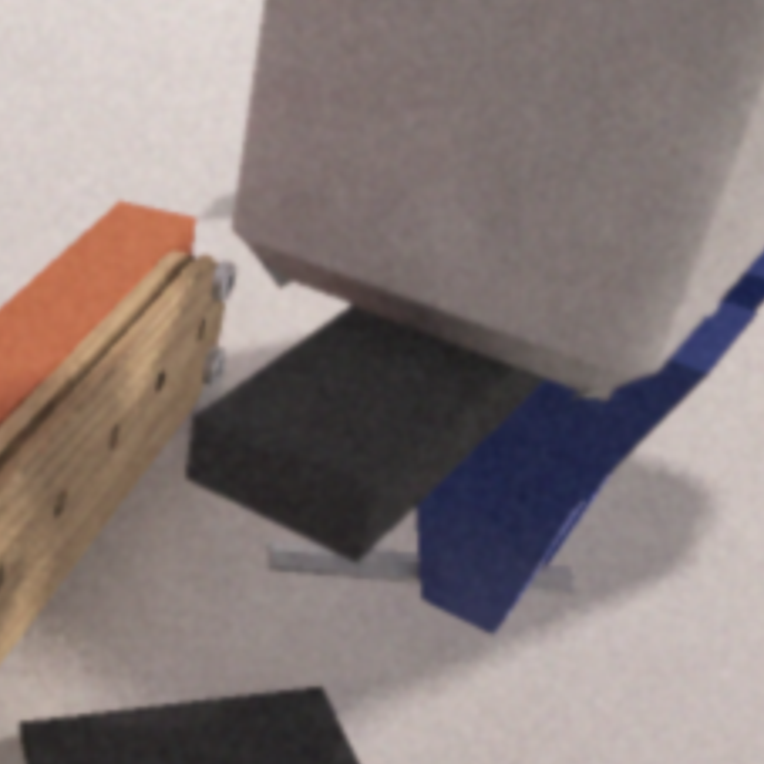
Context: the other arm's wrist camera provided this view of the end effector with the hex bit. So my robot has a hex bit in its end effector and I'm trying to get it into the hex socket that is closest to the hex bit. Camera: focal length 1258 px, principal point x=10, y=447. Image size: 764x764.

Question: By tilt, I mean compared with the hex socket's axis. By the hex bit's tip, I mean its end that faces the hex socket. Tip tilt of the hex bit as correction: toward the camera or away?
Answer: As correction, the tip should be tilted 13° away from the camera.
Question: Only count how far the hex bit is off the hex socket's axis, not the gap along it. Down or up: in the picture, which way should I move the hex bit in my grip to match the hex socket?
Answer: down
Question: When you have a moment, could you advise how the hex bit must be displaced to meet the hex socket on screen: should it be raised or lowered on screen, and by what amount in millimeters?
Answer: Lowered, 1.7 mm
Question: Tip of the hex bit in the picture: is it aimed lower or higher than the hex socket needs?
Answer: lower
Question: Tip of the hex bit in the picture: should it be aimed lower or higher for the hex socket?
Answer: higher
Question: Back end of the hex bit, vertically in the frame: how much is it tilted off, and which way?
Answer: 13°, up
